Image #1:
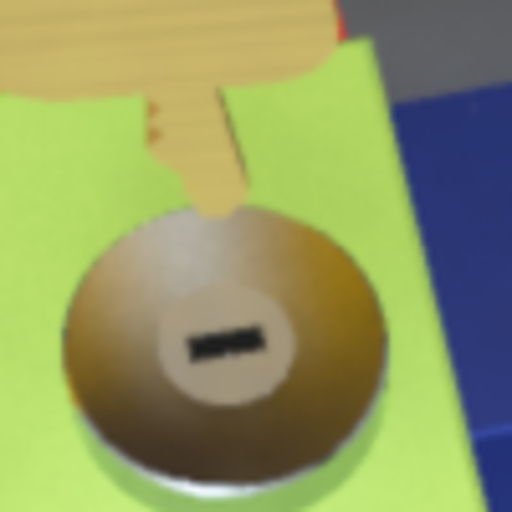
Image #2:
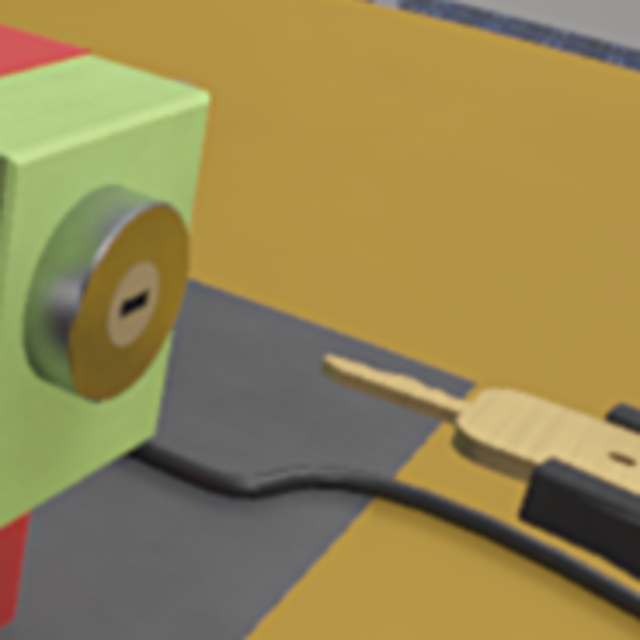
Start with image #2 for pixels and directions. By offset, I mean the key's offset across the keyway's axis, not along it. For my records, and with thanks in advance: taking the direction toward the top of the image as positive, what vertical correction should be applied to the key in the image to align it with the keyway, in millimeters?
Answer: -2 mm
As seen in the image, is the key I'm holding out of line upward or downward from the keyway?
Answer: upward
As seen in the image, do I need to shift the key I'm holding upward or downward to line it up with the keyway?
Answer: downward
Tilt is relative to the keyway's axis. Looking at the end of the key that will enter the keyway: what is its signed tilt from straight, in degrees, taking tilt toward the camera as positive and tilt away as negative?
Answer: 6°
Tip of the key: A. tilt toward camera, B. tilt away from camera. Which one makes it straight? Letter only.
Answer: B
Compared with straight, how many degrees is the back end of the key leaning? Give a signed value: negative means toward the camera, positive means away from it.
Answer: +6°
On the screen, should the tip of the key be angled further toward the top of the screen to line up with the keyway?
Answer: Yes
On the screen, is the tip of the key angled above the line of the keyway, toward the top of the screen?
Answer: No
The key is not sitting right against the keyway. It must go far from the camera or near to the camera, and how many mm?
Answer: Far from the camera, by 1 mm.
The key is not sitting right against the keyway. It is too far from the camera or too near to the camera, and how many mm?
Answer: Too near to the camera, by 1 mm.
